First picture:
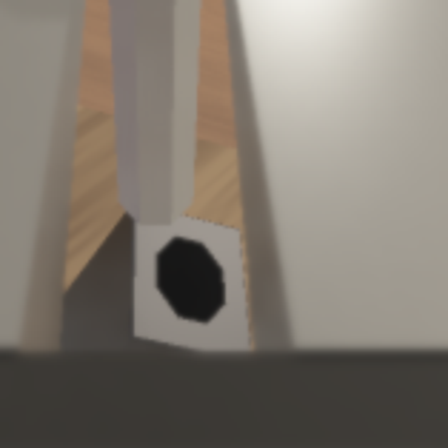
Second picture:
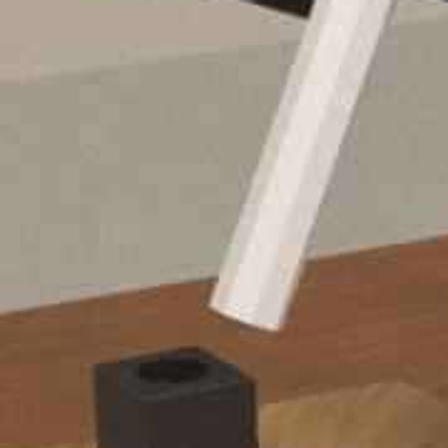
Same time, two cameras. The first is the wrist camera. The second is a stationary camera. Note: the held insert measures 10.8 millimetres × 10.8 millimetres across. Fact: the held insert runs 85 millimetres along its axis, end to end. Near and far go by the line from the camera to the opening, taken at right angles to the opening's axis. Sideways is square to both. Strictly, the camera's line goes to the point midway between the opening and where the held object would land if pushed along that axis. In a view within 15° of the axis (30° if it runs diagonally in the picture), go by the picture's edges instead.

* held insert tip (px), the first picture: [155, 187]
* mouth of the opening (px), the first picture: [190, 278]
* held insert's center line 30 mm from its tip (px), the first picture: [155, 49]
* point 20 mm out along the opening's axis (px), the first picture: [253, 208]
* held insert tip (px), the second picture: [245, 318]
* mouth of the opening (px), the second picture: [172, 370]
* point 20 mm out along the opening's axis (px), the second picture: [166, 249]
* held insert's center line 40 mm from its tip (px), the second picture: [330, 74]
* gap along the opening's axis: 9 mm
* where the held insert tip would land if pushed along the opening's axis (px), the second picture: [247, 372]
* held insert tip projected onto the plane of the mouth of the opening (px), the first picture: [132, 218]
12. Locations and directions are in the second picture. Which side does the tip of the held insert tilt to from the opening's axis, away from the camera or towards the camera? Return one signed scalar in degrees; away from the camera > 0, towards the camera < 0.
-12
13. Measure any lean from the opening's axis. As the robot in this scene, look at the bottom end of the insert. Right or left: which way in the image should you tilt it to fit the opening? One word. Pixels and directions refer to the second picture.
right
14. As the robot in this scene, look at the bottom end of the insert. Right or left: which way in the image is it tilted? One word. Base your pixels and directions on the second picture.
left
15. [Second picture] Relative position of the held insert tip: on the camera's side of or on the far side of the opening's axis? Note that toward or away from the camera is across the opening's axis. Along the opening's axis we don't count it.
camera's side
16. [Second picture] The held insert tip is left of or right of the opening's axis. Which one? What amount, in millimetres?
right, 12 mm
